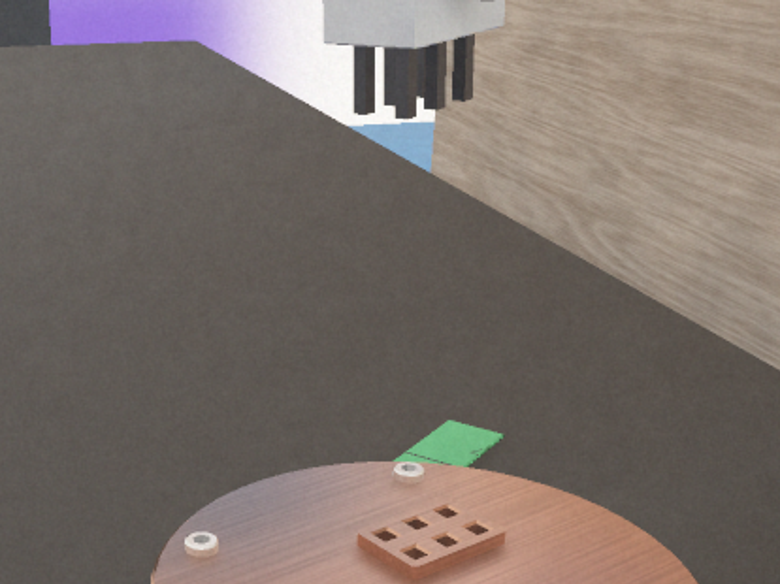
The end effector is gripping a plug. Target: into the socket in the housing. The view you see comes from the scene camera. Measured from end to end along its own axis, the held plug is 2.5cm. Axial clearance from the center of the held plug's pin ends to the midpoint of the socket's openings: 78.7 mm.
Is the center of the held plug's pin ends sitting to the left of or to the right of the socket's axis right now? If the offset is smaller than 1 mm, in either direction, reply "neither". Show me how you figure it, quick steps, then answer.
Lower end at (413, 106), socket at (431, 530)
Gap along the axis ≈ 78.7 mm
Pushed straight in, it lands at (384, 530)
Its miss has a component of 47.2 px to the left
Scale that way ≈ 5.34 px/mm
Offset = 47.2 / 5.34 = 8.8 mm
Answer: left
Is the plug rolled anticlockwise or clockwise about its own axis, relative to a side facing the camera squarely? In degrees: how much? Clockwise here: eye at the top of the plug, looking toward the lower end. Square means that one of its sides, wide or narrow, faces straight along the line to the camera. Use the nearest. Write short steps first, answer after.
Across its lower end, its midline runs from (387, 103) to (441, 109)
Square to the camera, that would run from (381, 107) to (446, 105)
So it's rolled about 34° clockwise
Answer: clockwise, 34°
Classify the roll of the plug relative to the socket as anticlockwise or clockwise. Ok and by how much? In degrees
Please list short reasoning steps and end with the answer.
Across its lower end, its midline runs from (387, 103) to (441, 109)
Matched to the socket, that would run from (391, 102) to (436, 110)
So it's rolled about 12° anticlockwise
Answer: anticlockwise, 12°
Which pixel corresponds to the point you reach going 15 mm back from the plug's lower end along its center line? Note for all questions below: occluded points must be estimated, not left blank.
(415, 8)
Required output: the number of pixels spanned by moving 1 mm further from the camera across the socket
2.5
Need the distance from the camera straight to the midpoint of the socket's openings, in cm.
23.6 cm
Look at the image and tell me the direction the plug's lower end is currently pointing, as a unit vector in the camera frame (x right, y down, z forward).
[0.06, 0.90, 0.44]
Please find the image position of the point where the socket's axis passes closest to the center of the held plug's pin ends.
(469, 106)
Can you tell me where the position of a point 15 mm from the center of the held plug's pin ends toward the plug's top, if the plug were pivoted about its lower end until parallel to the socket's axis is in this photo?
(420, 8)
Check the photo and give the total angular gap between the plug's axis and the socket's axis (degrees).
3°
